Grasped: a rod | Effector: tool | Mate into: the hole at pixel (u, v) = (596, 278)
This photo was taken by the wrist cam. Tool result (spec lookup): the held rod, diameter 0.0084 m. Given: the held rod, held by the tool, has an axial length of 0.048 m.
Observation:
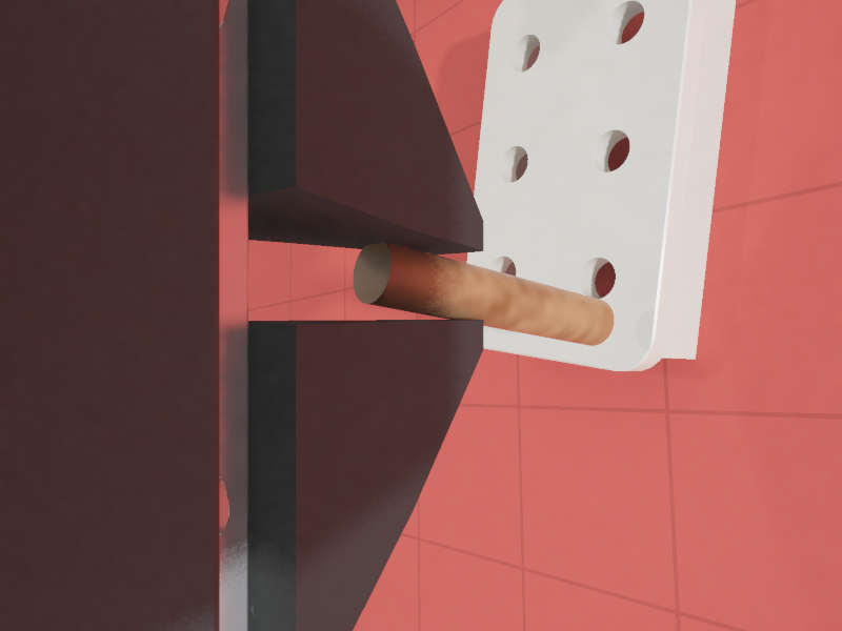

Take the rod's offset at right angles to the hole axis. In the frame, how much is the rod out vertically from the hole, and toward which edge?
8 mm, toward the bottom edge
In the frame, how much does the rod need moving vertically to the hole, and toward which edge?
8 mm, toward the top edge
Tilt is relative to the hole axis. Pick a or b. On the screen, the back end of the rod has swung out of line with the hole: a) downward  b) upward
b
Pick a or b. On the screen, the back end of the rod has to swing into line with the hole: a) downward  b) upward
a
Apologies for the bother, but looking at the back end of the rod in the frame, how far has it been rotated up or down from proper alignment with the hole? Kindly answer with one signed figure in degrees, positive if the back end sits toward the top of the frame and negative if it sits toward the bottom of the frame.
+4°
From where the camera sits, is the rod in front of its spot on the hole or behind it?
in front
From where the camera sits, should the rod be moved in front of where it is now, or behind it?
behind
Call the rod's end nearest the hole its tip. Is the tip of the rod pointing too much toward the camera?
Yes
